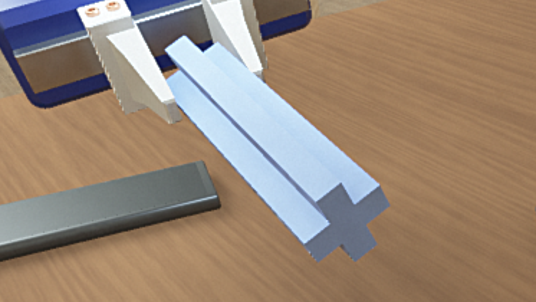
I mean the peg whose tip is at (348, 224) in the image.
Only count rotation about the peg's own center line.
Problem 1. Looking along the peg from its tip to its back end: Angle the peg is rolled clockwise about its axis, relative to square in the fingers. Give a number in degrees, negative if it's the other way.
-16.2
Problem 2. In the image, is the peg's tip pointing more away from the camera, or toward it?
toward
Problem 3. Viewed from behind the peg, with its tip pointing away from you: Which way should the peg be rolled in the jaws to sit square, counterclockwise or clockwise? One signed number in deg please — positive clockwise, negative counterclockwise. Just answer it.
-16.2
